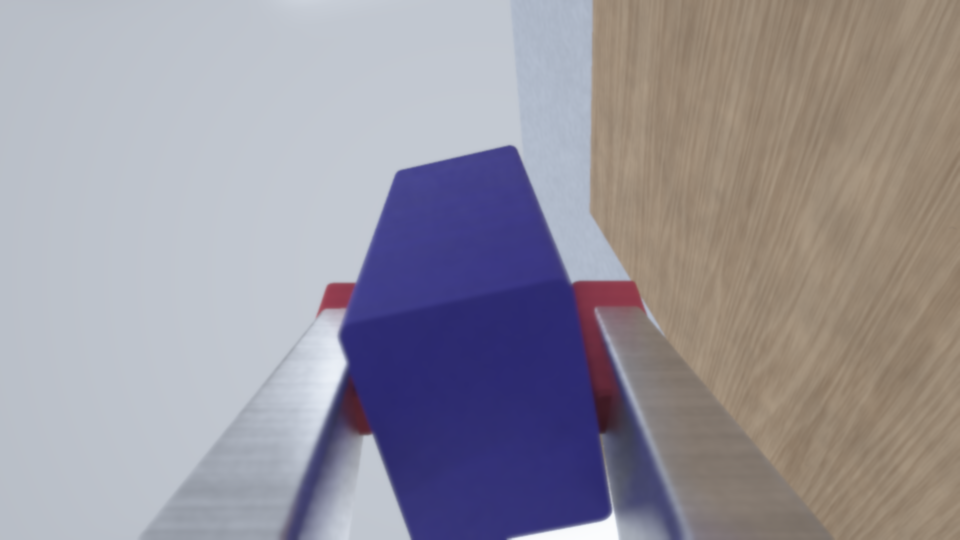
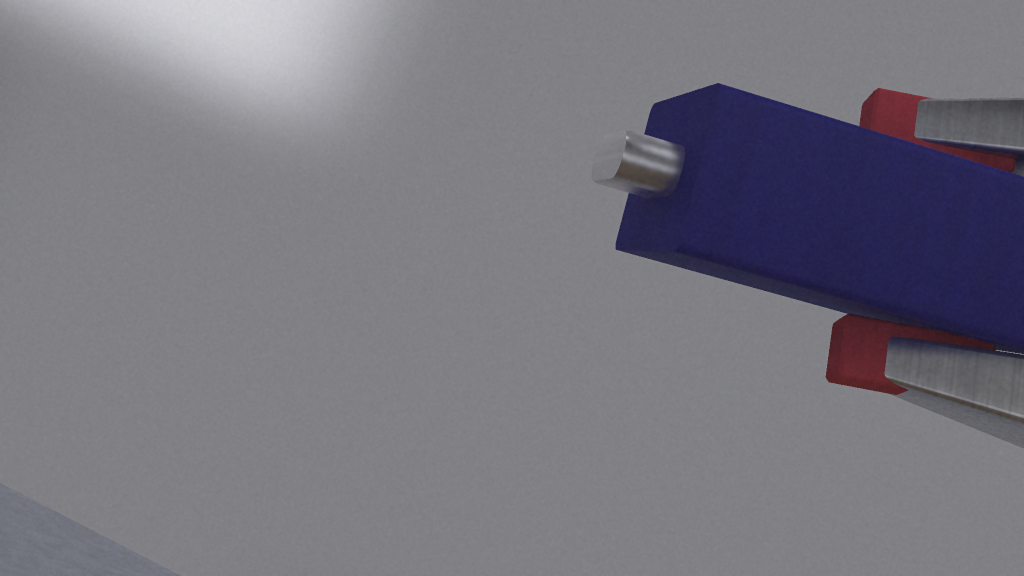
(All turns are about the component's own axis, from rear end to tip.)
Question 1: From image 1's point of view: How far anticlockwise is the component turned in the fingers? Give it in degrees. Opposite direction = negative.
12.0
